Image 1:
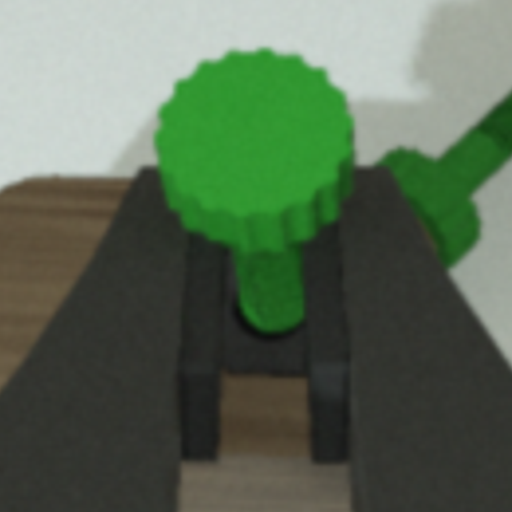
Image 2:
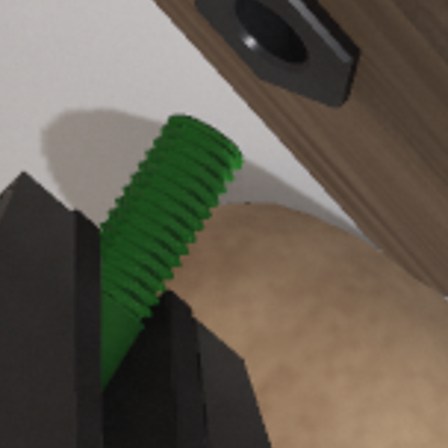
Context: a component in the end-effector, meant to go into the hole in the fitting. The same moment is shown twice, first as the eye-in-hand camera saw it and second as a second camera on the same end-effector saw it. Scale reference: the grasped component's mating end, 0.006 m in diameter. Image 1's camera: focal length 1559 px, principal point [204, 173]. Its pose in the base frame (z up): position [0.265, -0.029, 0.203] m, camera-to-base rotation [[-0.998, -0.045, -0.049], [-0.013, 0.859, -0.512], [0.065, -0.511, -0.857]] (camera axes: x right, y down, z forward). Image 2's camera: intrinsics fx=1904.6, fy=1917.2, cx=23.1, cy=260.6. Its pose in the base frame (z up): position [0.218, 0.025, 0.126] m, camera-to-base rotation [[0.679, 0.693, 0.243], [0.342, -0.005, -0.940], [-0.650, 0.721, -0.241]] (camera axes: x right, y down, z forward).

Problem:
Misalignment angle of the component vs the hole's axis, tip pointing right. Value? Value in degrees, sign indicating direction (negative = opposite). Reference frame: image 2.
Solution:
-9

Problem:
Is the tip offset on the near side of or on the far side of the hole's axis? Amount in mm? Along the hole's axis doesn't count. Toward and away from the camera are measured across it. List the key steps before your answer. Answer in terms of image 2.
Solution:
Image 2: tip at [207, 138], hole at [267, 34]
Image 1: tip at [276, 300], hole at [269, 306]
Let g be the gap along the axis, d the offset away from image 2's camera, and s the offset to the right in image 2
s ≈ 1.6 mm
In image 2 it looks 7.6 mm out along the axis: 0.92 g + 0.4 d = 7.6
In image 1 it looks 0.6 mm out along the axis: 0.45 g + 0.79 d - 0.42 s = 0.6
Solving: g = 10.0 mm, d = -4.1 mm
=> near side, 4.1 mm

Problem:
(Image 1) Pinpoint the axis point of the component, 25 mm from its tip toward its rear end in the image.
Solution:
[255, 149]

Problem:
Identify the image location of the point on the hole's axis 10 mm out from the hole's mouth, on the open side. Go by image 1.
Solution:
[280, 256]

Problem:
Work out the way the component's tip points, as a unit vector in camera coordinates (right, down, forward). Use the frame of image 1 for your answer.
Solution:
[0.10, 0.51, 0.85]

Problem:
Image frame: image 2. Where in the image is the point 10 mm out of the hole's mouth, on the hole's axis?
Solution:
[176, 137]

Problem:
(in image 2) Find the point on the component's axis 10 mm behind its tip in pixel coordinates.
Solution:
[128, 264]

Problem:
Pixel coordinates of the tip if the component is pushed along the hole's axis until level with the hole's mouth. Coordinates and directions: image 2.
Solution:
[301, 31]

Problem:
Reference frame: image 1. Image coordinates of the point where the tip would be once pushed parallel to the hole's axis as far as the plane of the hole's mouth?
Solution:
[265, 349]
